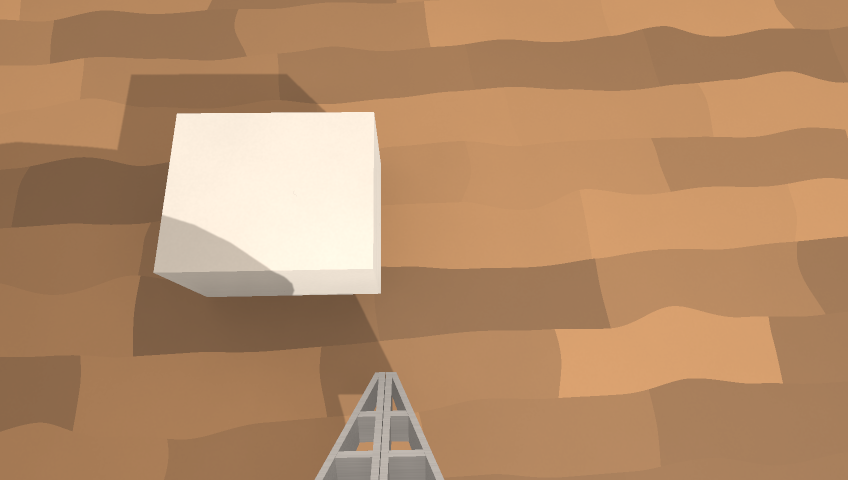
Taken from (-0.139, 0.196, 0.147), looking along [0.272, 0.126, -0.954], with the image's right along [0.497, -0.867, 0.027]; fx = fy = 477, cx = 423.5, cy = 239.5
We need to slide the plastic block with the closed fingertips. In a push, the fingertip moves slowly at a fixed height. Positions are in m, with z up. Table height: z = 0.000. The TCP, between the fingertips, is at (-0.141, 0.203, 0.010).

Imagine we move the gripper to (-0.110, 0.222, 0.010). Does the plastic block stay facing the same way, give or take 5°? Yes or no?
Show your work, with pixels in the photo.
The push goes from (386, 382) to (381, 256).
In the photo, it goes mostly up.
The center of mass is at (285, 209). Projected to the push's height, it's at (291, 217).
The push's line passes right of the center of mass.
Pushing up, right of the center of mass, turns it counterclockwise.
Answer: No
